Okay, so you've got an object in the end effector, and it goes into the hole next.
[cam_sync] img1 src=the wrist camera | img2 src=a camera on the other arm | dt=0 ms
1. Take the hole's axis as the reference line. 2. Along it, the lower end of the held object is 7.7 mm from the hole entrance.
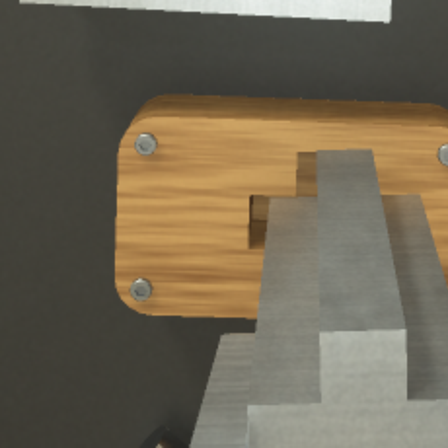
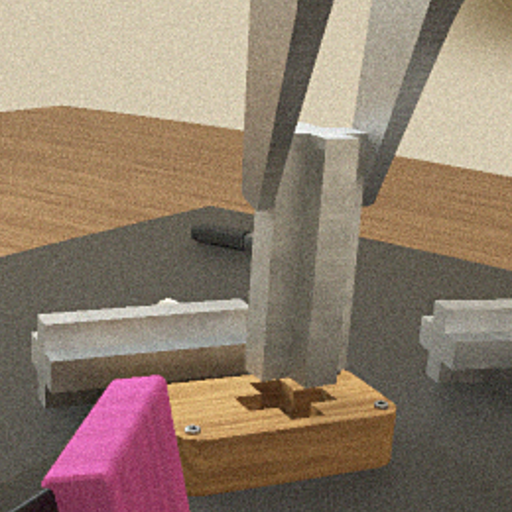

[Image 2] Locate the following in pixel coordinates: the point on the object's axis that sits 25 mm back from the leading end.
(302, 290)
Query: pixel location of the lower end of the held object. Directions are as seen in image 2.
(295, 369)
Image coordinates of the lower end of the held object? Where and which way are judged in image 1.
(345, 223)
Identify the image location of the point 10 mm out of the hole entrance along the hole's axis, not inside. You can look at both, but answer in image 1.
(322, 244)
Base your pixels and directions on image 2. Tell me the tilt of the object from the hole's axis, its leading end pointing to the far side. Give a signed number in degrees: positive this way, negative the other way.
0
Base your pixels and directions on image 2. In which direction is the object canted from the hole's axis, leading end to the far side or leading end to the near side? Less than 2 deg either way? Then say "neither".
neither
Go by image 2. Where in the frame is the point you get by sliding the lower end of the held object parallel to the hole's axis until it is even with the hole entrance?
(293, 392)
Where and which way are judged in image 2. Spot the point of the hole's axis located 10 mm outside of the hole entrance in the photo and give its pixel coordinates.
(288, 367)
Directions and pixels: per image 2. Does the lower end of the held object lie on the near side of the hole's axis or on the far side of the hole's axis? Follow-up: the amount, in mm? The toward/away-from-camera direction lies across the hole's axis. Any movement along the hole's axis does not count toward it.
5.0 mm to the far side
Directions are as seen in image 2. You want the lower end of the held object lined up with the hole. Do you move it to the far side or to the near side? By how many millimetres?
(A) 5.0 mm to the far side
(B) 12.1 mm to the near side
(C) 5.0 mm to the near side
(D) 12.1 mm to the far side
C
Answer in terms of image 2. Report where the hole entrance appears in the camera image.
(285, 398)
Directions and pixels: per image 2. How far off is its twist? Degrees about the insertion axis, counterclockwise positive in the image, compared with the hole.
+4
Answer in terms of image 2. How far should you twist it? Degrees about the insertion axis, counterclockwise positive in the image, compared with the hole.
-4
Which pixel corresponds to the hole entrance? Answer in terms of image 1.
(321, 224)
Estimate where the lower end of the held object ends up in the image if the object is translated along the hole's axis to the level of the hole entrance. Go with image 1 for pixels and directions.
(344, 208)
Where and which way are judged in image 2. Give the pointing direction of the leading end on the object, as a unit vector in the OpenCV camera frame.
[-0.09, 0.93, 0.37]
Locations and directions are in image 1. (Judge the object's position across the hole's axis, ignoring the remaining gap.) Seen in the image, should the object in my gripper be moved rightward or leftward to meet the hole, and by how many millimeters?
Leftward, 4.7 mm
